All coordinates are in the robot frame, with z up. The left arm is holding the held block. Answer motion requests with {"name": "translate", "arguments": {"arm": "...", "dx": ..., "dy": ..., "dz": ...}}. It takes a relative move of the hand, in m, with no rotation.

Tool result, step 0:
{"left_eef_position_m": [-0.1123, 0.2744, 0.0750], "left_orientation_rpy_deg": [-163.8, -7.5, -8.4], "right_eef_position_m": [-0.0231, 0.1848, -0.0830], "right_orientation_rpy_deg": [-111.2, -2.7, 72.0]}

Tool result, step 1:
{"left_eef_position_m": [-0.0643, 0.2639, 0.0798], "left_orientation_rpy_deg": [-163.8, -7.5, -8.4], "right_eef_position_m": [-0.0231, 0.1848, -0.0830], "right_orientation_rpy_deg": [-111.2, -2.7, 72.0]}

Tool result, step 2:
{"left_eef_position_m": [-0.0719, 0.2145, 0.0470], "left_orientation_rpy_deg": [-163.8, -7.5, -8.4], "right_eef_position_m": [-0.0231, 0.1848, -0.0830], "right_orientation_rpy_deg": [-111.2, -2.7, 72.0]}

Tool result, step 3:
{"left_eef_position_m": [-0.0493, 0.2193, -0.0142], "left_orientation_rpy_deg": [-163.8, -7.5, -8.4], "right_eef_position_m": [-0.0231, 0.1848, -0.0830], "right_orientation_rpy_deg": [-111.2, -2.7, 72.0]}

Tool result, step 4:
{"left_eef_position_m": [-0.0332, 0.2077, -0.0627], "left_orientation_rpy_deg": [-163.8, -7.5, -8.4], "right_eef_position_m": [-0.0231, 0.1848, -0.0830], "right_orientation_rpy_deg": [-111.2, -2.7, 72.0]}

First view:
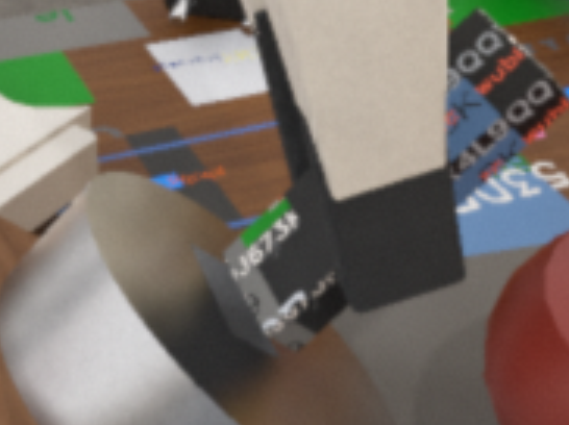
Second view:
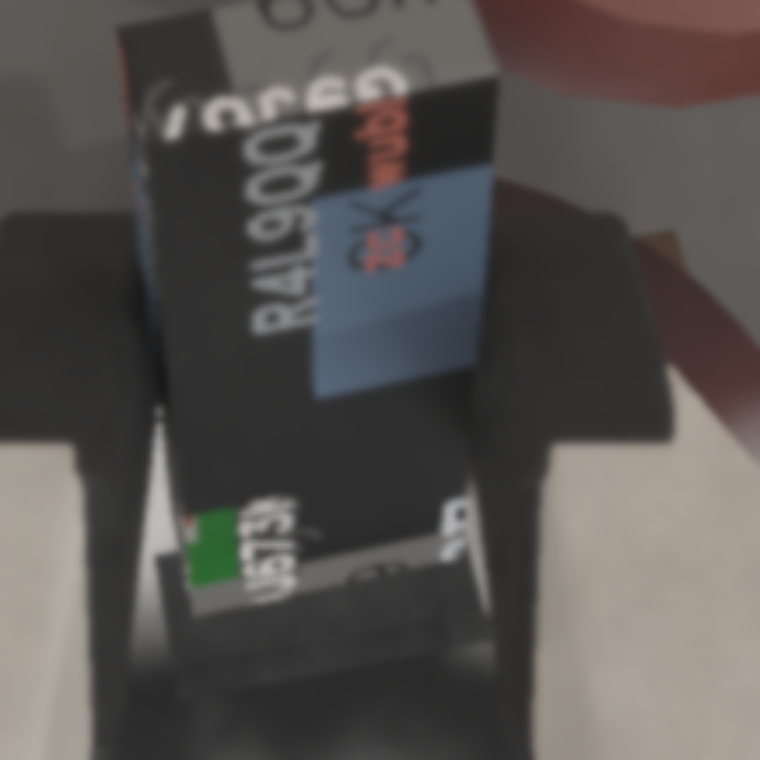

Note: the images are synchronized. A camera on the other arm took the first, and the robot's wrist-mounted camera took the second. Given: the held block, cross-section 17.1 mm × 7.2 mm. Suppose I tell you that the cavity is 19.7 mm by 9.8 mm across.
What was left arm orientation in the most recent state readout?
[-163.8, -7.5, -8.4]
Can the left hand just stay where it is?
{"name": "translate", "arguments": {"arm": "left", "dx": 0.0000, "dy": 0.0000, "dz": 0.0000}}
